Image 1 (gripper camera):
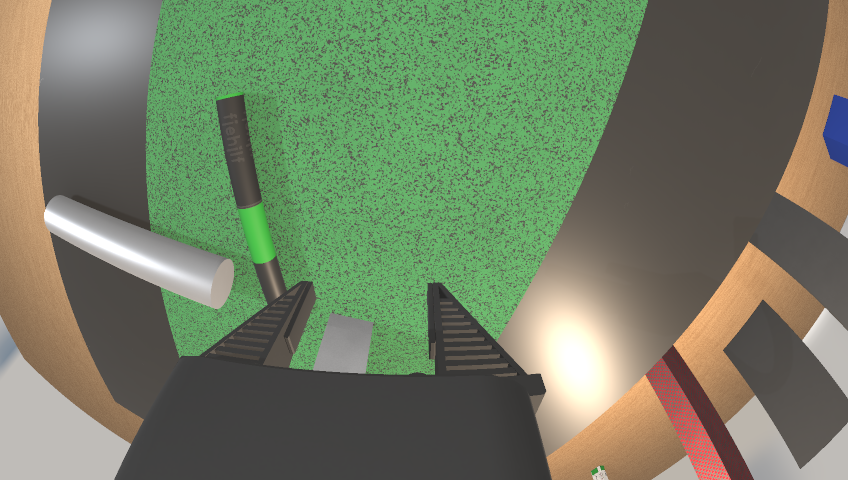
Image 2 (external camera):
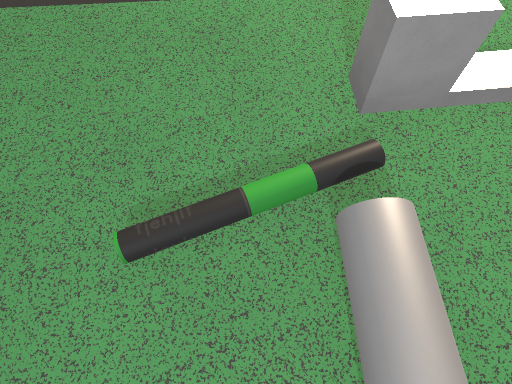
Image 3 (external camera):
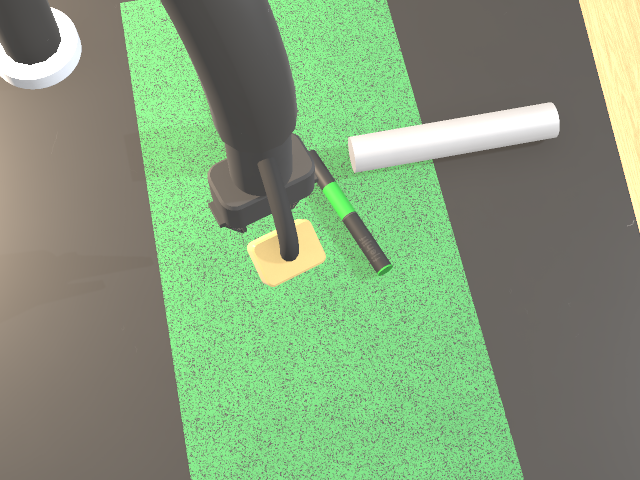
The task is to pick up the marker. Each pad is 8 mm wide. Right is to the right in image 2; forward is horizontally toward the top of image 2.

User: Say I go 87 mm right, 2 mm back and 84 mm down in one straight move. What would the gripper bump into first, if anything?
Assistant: The stepped solid steel block
